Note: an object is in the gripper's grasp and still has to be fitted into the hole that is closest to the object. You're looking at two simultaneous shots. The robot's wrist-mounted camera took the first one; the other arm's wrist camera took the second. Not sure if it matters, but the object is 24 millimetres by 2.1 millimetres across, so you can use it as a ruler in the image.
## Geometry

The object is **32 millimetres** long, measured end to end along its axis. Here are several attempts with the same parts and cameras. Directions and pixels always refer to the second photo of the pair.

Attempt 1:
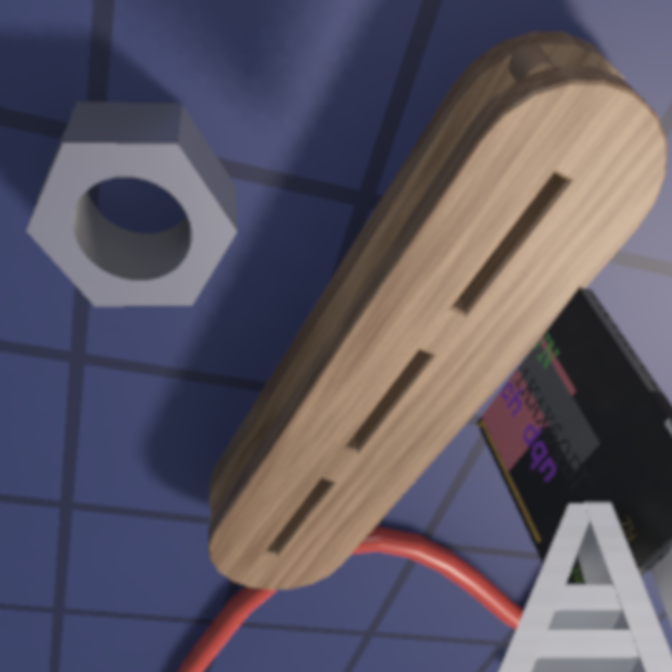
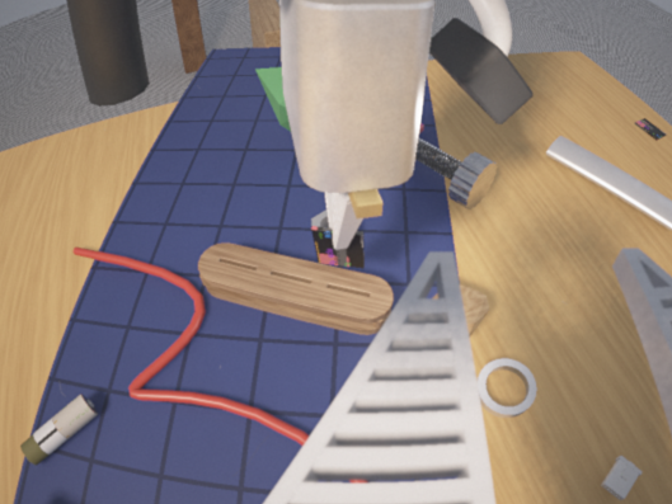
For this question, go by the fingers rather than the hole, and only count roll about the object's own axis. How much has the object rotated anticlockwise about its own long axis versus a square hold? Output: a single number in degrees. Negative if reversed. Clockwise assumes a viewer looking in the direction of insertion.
-23
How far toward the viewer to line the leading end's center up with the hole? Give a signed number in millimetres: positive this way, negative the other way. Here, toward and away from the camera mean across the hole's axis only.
1.2
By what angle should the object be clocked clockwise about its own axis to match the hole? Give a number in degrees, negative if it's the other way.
6
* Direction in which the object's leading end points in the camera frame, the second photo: [-0.01, 0.56, 0.83]

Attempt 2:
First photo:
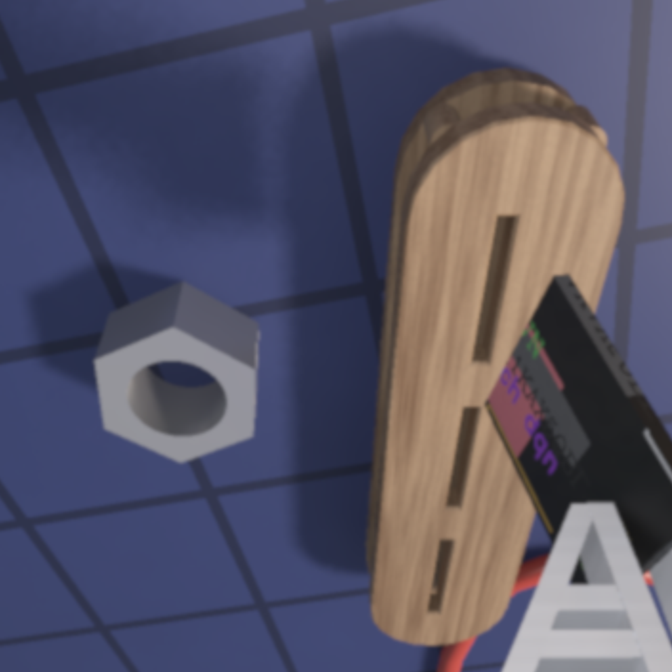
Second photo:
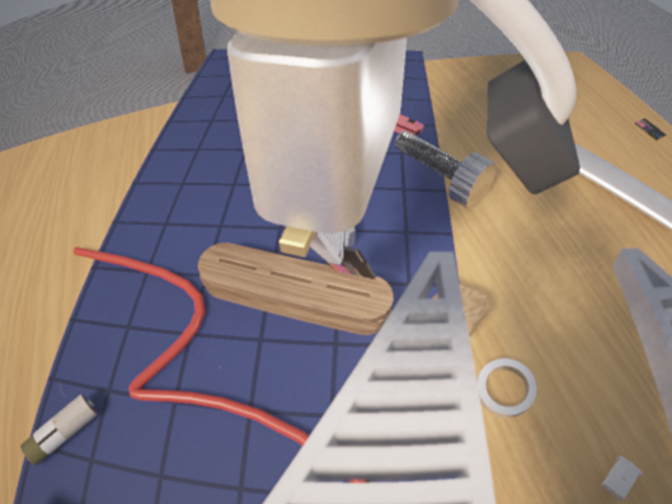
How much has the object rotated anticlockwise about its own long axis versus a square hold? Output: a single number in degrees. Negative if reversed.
-9
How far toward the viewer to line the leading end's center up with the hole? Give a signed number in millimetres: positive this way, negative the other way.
-1.2
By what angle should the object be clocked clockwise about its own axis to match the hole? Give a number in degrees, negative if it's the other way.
-7
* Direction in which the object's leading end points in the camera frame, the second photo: [0.24, 0.49, 0.84]

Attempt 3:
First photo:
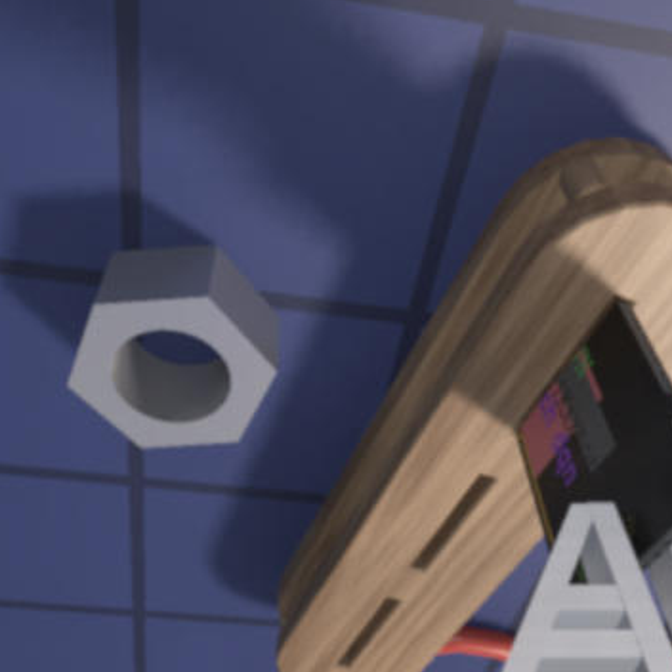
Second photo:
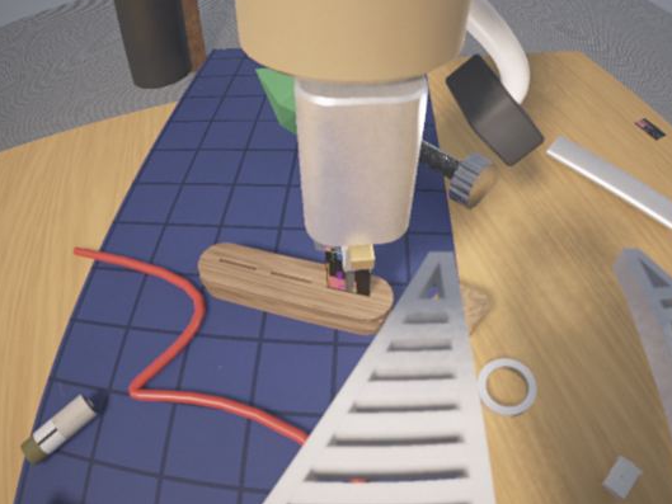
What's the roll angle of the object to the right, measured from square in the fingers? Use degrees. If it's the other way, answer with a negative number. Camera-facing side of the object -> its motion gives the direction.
-21
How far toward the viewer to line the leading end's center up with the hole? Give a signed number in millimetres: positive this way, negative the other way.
-0.1
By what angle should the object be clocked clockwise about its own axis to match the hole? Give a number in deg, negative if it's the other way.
0
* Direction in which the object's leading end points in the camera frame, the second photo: [-0.05, 0.68, 0.73]

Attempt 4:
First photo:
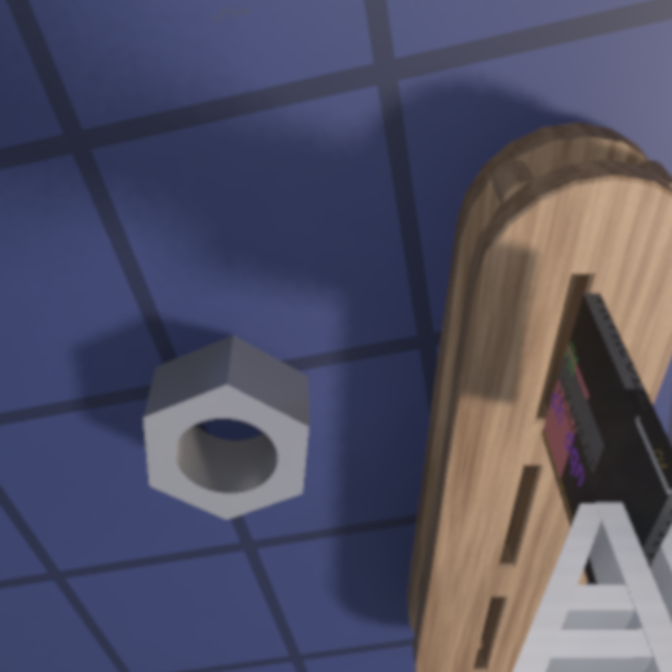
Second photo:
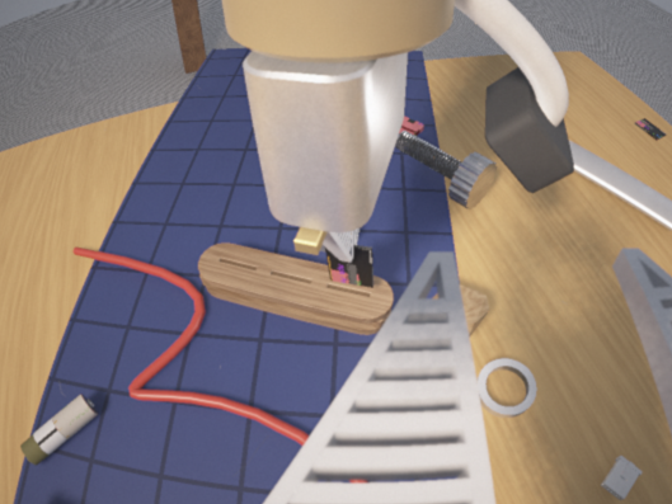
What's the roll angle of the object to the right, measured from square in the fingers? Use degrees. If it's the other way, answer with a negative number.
0
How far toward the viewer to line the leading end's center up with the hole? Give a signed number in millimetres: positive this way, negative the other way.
0.4
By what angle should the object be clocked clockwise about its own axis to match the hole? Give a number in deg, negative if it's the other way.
0
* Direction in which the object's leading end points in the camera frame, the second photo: [0.02, 0.68, 0.73]
